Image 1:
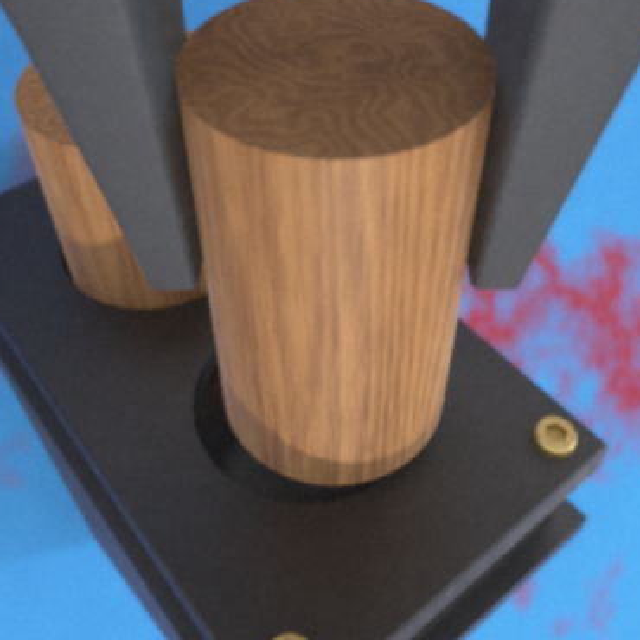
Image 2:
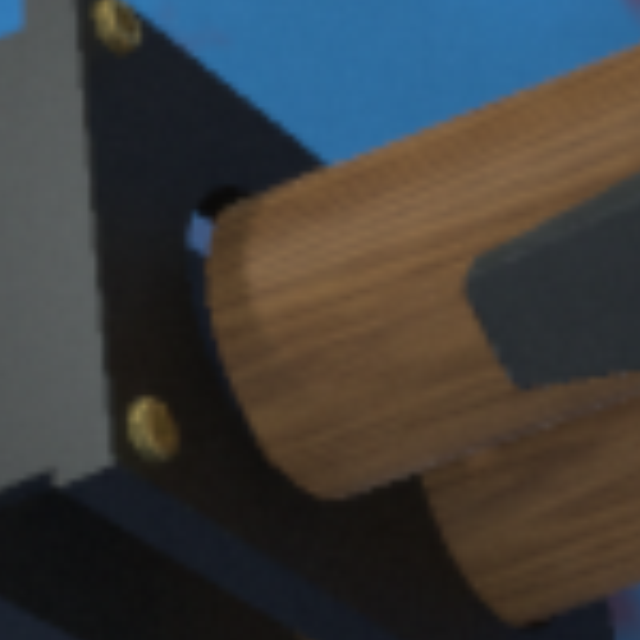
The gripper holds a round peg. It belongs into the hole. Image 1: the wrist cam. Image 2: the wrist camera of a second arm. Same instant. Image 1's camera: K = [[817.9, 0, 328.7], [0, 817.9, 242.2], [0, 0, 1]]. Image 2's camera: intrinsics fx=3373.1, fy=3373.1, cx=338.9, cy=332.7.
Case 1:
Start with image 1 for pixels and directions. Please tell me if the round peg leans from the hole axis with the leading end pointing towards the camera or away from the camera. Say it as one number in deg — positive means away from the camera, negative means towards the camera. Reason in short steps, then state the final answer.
If it were straight, the round peg would be seen about 34° from end-on
It's seen about 36° from end-on
Its tail end leans 36 - 34 = 2° away from the camera, so its leading end points towards the camera
So: -2
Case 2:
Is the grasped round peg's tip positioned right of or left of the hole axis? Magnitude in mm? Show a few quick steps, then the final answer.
Leading end at [333, 386], hole at [308, 396]
Gap along the axis ≈ 2.1 mm
Pushed straight in, it lands at [333, 394]
Its miss has a component of 25.6 px right
Scale that way ≈ 6.85 px/mm
Offset = 25.6 / 6.85 = 3.7 mm
So: Right, 3.7 mm
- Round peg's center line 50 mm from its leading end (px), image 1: [335, 93]
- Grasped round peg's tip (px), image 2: [290, 350]
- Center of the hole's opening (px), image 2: [281, 339]
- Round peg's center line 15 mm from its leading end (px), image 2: [420, 302]
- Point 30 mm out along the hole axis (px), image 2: [537, 232]
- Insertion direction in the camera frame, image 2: [-0.84, 0.35, 0.41]
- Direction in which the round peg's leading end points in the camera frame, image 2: [-0.86, 0.32, 0.40]
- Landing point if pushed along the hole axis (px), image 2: [273, 357]
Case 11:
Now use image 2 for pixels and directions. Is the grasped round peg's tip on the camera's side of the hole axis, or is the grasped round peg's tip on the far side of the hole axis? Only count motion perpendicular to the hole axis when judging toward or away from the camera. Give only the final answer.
Camera's side
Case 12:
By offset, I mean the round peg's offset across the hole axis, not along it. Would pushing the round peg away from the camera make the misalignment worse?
No
